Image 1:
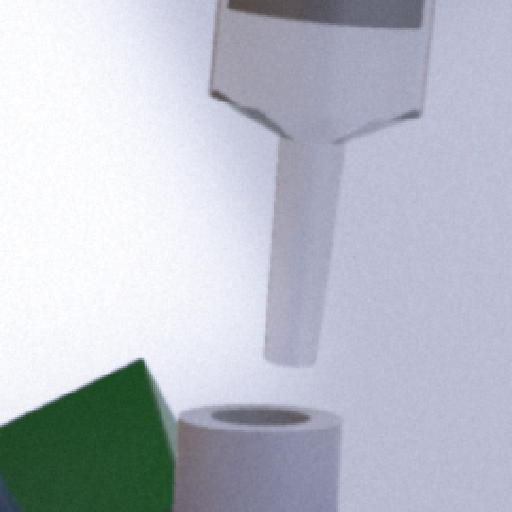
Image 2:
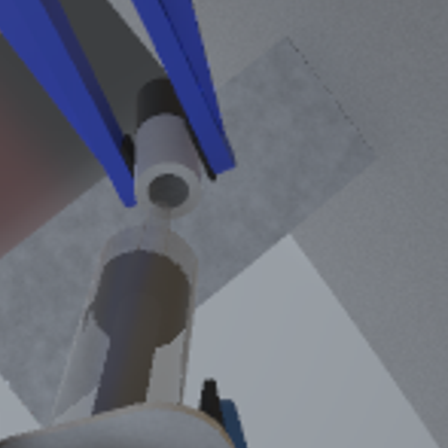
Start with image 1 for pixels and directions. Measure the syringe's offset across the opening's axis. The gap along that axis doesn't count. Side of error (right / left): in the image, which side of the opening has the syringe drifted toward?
Right
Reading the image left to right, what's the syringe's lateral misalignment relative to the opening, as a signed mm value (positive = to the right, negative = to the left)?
+2.2 mm
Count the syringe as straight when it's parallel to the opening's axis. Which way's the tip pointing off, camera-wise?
Away from the camera.
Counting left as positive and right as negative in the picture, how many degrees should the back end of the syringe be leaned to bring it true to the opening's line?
3°
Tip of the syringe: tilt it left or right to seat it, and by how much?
Right by 3°
